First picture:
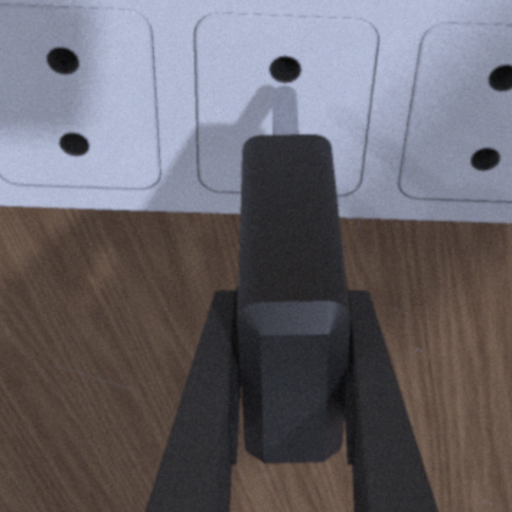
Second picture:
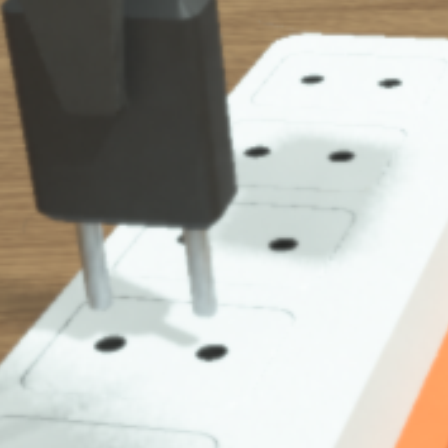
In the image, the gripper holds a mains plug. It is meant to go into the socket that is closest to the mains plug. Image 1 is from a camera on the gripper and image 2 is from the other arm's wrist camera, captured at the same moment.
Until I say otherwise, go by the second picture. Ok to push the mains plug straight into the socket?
No. Twist the mains plug 3° clockwise, as seen from its back end. Then slide it straight in.
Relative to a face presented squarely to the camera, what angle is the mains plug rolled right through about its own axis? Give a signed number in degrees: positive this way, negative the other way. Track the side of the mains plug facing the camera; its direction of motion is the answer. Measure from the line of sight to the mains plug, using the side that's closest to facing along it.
-23
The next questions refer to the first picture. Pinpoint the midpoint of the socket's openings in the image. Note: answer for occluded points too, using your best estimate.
(283, 112)
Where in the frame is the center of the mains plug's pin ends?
(284, 138)
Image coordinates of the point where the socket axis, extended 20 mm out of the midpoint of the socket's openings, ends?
(282, 178)
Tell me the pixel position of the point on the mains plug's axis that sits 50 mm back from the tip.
(292, 345)
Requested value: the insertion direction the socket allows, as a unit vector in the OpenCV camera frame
[0.00, -0.64, 0.77]
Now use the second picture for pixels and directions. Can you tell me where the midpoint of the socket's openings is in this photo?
(160, 348)
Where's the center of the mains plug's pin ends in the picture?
(153, 309)
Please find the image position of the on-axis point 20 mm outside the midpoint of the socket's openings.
(145, 247)
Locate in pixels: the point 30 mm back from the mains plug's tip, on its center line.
(131, 154)
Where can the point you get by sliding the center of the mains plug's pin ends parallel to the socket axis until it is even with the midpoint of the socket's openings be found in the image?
(159, 349)
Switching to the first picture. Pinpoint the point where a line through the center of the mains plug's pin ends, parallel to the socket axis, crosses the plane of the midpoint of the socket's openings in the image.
(284, 113)
